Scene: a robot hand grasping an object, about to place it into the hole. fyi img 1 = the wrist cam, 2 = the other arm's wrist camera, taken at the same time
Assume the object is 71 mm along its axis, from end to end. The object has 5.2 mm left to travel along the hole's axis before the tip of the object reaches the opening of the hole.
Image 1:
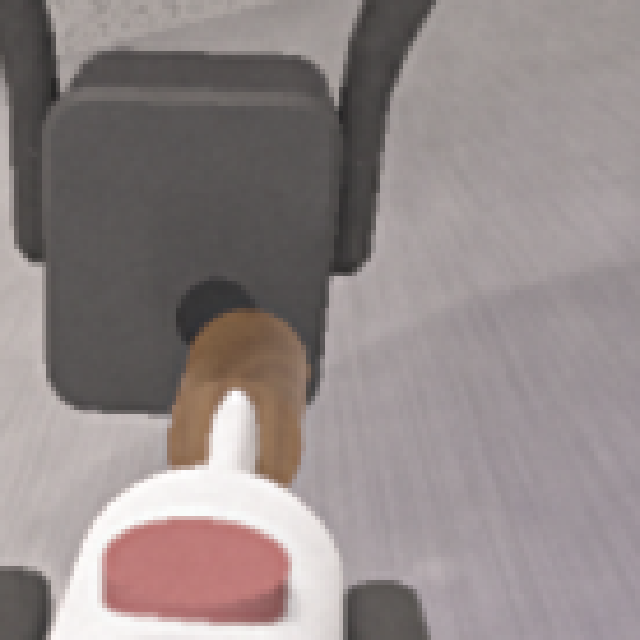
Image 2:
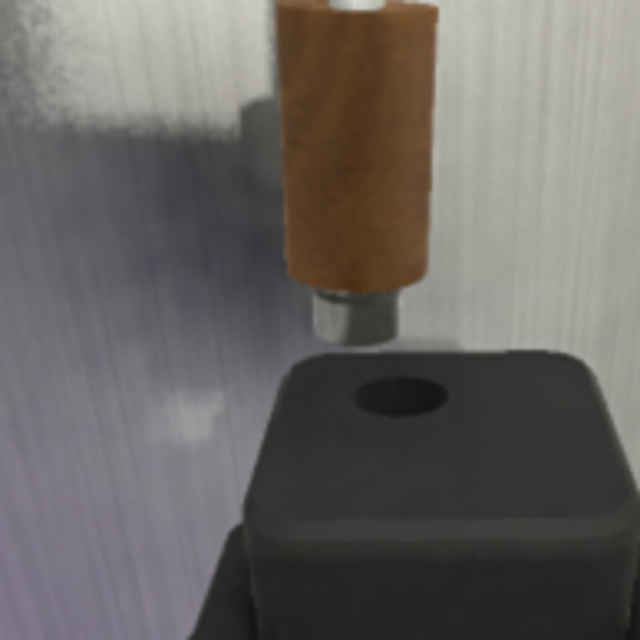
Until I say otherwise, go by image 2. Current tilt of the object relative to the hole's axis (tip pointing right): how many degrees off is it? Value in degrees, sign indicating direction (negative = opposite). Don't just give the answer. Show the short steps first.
Tip at (357,331)
20 mm back along its center line: (357,68)
If it were straight, that would be at (343,67)
The difference has a component of 13.3 px right
At about 13.65 px/mm, that's 13.3 / 13.65 = 1.0 mm
Its tail end leans asin(1.0 / 20) = 3° that way, so its tip points left
So: -3
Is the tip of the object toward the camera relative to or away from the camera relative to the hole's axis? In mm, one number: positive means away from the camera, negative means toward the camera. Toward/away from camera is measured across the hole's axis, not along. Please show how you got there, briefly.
Image 2: tip at (357,331), hole at (400,396)
Image 1: tip at (250,353), hole at (216,319)
Let g be the gap along the axis, d the offset away from image 2's camera, and s the offset to the right in image 2
s ≈ -3.4 mm
In image 2 it looks 5.5 mm out along the axis: 0.91 g + 0.41 d + 0.01 s = 5.5
In image 1 it looks 3.1 mm out along the axis: 0.31 g + 0.95 d + 0.09 s = 3.1
Solving: g = 5.2 mm, d = 1.9 mm
So: 1.9
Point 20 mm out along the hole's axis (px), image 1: (210,389)
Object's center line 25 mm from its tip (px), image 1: (233,452)
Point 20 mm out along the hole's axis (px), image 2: (393,148)
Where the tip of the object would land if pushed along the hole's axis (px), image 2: (360,388)
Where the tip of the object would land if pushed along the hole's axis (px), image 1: (250,336)
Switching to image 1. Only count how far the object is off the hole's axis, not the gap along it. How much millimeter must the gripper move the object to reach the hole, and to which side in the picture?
3.5 mm to the left
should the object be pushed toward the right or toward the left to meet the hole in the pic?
toward the left
